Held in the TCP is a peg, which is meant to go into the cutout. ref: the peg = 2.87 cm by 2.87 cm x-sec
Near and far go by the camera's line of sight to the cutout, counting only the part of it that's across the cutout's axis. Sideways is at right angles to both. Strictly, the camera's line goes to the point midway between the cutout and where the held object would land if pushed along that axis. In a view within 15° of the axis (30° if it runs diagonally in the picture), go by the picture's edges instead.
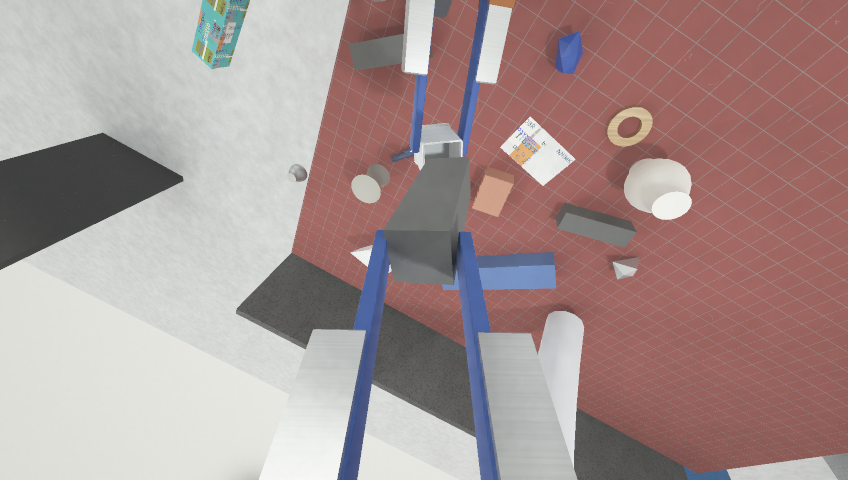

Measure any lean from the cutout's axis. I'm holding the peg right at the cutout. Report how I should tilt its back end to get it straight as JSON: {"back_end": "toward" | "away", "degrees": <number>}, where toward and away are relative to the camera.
{"back_end": "away", "degrees": 13}

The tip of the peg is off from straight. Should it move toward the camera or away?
toward

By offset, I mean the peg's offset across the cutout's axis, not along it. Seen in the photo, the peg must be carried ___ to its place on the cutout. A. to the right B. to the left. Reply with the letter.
A

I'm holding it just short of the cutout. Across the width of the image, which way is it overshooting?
To the left.

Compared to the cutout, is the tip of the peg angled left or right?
Right.

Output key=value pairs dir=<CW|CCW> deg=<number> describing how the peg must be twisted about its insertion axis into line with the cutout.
dir=CW deg=4

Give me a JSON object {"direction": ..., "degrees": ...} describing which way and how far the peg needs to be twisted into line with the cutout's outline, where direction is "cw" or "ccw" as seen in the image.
{"direction": "cw", "degrees": 4}

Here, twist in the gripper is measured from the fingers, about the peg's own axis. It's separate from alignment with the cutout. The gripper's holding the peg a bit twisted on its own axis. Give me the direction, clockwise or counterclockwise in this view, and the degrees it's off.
Counterclockwise, 7°

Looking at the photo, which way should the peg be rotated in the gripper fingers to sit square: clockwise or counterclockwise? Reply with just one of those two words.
clockwise

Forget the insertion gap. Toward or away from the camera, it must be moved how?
Away from the camera

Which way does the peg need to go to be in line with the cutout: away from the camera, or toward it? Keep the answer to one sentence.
It needs to go away from the camera.
